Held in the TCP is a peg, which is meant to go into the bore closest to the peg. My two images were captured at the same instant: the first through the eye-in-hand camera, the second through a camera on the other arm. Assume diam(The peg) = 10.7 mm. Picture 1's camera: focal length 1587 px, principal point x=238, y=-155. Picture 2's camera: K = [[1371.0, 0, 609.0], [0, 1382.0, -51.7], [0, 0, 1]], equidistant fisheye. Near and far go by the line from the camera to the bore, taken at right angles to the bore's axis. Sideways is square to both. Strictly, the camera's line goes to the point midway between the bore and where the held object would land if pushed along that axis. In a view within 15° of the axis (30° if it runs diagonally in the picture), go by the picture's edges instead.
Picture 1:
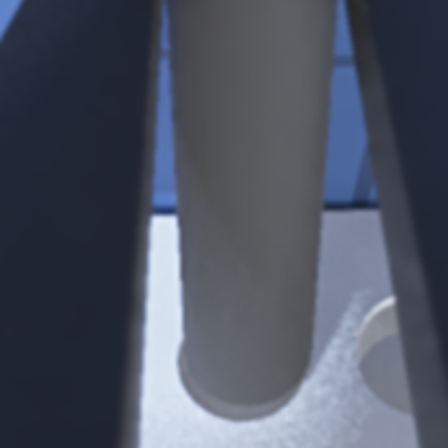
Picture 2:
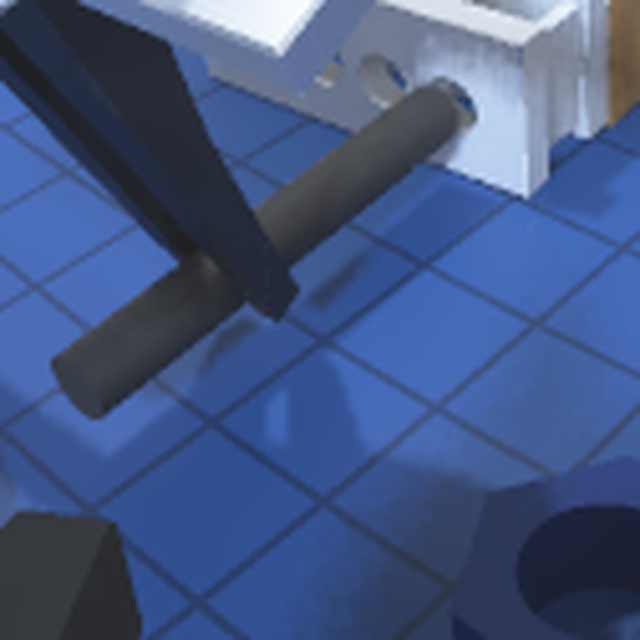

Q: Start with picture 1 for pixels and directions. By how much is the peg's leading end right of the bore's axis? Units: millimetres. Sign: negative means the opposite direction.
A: 0
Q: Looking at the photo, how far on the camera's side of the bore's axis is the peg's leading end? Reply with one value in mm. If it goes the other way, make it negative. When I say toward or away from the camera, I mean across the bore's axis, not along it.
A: +1
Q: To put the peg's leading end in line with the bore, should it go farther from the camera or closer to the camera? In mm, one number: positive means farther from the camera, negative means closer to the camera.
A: +1
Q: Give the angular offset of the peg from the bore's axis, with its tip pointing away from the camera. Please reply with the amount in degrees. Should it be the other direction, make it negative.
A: 0
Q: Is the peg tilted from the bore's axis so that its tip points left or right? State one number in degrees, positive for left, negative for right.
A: +2
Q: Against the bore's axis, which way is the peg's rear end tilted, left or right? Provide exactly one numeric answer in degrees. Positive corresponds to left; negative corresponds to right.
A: -2
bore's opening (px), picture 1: x=242, y=358
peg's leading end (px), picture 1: x=247, y=343
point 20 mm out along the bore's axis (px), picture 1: x=236, y=235
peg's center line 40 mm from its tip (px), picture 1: x=251, y=49
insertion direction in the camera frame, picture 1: [0.02, 0.70, 0.72]
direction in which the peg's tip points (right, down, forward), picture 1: [0.00, 0.70, 0.71]
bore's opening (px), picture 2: x=450, y=105
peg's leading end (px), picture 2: x=436, y=112
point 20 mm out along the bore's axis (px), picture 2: x=380, y=162
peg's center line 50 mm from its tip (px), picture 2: x=234, y=267
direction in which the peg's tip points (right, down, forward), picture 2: [0.52, -0.38, 0.76]
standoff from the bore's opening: 4 mm
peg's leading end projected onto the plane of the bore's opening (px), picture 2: x=448, y=102
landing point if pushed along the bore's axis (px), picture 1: x=248, y=364
